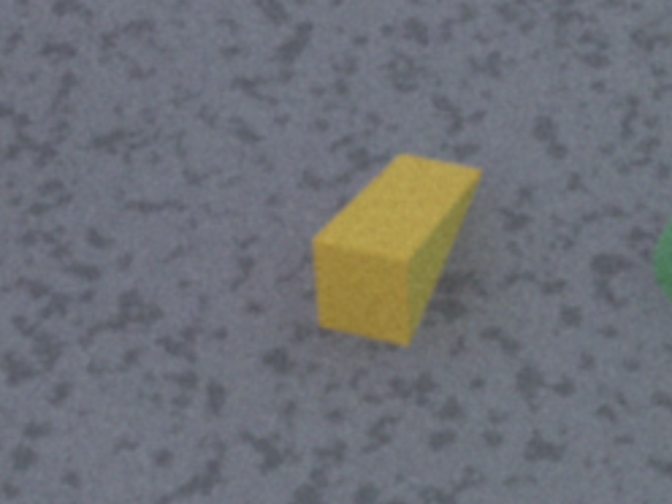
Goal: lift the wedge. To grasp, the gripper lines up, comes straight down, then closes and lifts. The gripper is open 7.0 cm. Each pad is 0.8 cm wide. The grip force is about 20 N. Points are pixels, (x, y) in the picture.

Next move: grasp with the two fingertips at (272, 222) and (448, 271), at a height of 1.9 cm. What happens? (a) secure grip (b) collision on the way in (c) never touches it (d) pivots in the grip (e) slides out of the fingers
a
